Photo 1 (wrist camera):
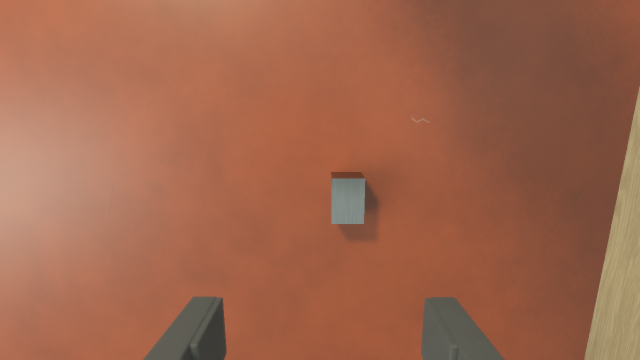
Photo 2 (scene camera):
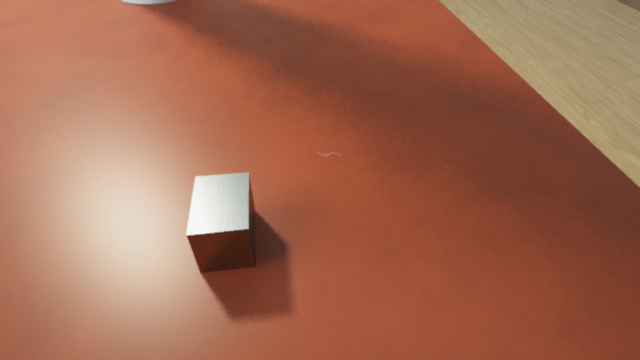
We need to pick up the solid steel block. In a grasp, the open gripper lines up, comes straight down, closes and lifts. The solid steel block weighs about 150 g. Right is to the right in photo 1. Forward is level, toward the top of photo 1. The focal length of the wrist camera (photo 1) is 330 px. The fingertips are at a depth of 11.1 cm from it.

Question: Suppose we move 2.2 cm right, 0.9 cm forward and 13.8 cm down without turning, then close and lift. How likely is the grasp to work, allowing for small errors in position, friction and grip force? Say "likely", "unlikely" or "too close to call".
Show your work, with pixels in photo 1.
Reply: Open fingertips: (307, 195) and (397, 195)
Their height above the table: 1.5 cm
Way in: clear.
The fingers overlap it by 1.0 cm from their tips.
Width at the pads: 2.2 cm
Once gripped, the pads press on it head-on.
Weight: about 150 g
Center of mass: (346, 196), 0.2 cm horizontally from the middle of where it's gripped
The pads can hold that.
Answer: likely

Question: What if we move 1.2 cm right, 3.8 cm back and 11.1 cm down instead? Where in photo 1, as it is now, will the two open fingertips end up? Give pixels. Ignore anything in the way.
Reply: (293, 271) and (389, 271)

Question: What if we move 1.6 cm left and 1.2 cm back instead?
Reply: (181, 355) and (374, 356)

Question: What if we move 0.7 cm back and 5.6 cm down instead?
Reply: (258, 266) and (388, 266)

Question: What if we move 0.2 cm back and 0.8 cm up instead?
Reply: (217, 348) and (429, 349)
